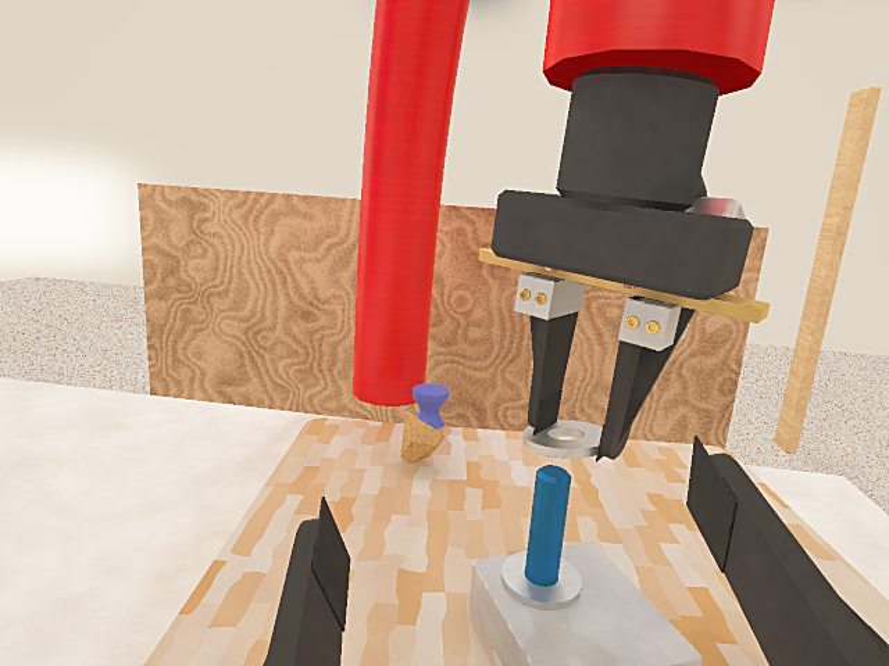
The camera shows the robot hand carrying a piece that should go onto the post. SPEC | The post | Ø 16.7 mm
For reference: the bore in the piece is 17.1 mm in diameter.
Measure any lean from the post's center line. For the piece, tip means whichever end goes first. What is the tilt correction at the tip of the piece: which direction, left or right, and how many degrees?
Left, 7°

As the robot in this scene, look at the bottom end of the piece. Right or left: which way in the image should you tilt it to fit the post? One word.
left

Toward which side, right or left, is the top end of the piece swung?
left

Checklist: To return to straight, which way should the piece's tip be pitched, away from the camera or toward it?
The tip should be pitched 3° away from the camera.

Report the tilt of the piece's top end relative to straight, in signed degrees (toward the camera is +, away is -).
-3°

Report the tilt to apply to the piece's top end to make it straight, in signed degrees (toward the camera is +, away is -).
+3°

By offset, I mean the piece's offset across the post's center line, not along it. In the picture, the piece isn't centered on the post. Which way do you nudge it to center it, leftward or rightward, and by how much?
Leftward, 4 mm

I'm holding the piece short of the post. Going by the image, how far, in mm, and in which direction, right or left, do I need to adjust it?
4 mm, left

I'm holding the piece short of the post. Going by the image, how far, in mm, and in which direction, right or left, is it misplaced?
4 mm, right
